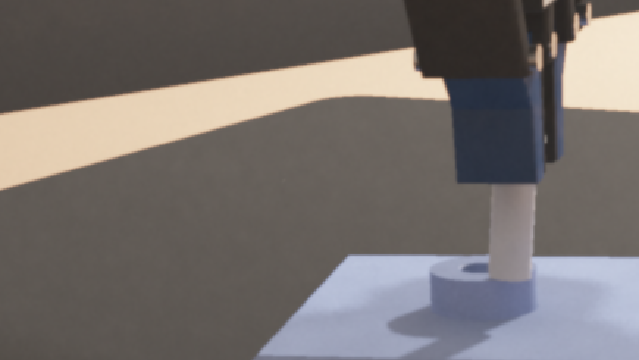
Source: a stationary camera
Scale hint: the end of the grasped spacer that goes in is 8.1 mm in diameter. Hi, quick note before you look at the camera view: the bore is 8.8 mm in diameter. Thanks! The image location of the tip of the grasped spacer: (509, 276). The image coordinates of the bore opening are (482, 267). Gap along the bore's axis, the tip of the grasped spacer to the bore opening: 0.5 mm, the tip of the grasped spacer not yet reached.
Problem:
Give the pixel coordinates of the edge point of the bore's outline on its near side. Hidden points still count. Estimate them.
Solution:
(482, 273)
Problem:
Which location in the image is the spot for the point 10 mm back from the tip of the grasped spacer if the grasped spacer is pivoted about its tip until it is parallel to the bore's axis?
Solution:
(507, 225)
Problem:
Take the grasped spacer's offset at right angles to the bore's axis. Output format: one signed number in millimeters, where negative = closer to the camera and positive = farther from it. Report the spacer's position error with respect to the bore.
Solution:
-10
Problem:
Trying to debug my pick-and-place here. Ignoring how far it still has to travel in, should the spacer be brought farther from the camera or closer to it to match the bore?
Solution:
Farther
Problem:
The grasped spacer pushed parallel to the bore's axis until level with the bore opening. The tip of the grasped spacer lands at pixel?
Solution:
(509, 278)
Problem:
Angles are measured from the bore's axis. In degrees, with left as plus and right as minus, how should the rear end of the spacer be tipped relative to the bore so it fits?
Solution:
+4.7°
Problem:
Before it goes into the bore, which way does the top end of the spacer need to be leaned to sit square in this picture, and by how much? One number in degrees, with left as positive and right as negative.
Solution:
4.7°
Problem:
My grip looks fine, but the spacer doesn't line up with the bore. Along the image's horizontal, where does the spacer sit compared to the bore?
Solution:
To the right of it.
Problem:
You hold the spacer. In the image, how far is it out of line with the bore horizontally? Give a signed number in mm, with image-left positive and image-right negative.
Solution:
-5 mm
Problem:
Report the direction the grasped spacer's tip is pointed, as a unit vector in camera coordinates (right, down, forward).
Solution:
[-0.02, 0.99, 0.17]
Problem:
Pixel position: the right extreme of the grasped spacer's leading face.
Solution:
(530, 277)
